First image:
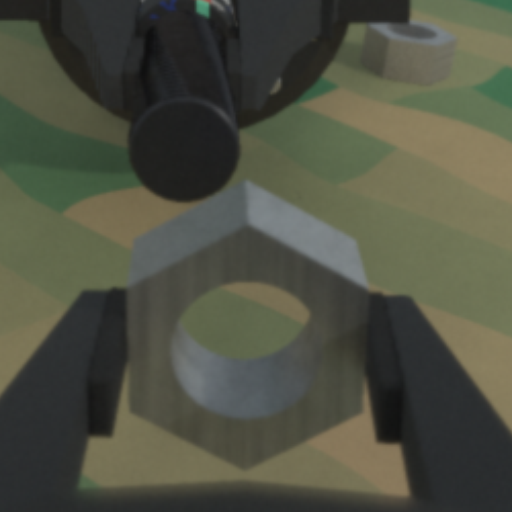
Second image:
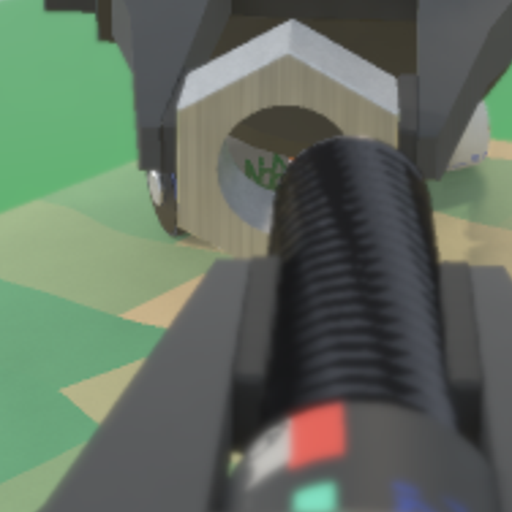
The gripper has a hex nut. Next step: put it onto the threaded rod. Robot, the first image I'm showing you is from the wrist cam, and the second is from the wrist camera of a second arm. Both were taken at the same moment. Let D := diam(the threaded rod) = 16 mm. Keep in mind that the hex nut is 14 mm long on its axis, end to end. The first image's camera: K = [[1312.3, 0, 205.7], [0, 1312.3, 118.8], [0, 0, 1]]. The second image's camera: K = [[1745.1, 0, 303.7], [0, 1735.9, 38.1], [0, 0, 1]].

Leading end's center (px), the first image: [243, 296]
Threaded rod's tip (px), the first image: [184, 151]
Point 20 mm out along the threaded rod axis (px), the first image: [184, 202]
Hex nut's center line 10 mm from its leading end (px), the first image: [245, 336]
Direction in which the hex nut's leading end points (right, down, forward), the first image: [0.00, -0.30, 0.95]
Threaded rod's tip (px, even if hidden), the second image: [351, 206]
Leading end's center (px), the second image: [286, 171]
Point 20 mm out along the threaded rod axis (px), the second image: [348, 137]
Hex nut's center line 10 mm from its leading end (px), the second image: [290, 142]
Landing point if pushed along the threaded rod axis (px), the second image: [280, 280]
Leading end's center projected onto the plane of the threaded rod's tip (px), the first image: [234, 206]
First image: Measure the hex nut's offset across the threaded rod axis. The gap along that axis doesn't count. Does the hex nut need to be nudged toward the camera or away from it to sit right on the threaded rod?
Toward it
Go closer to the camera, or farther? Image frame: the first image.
Closer.
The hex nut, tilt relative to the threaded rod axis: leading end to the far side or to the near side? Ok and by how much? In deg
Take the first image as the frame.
1° to the near side
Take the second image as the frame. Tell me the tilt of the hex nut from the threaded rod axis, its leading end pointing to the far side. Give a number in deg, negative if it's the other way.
-1
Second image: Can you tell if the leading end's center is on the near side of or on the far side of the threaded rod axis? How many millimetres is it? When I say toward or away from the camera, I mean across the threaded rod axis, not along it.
8 mm to the far side
